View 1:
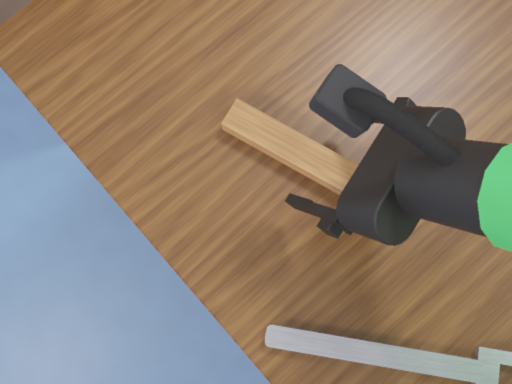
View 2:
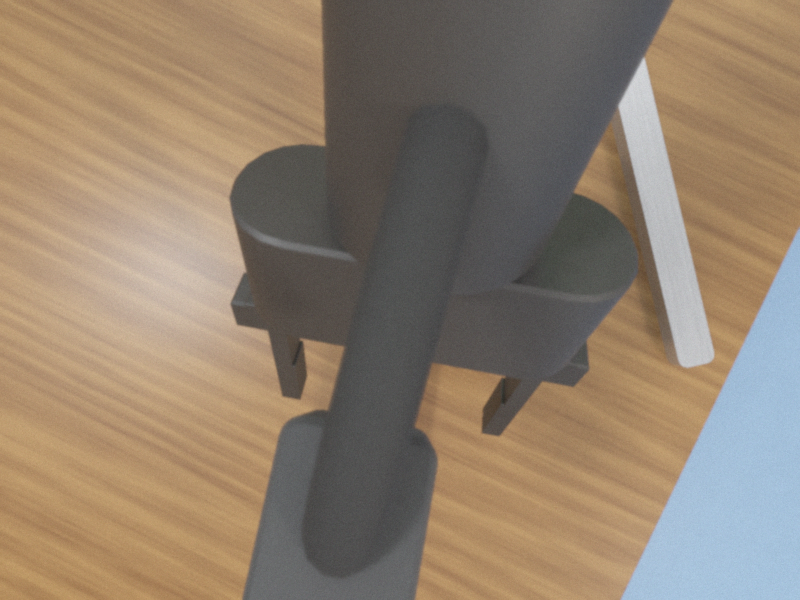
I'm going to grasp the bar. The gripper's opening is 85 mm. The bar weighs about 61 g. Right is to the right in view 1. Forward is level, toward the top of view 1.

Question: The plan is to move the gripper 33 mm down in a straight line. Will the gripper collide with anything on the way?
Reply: No.
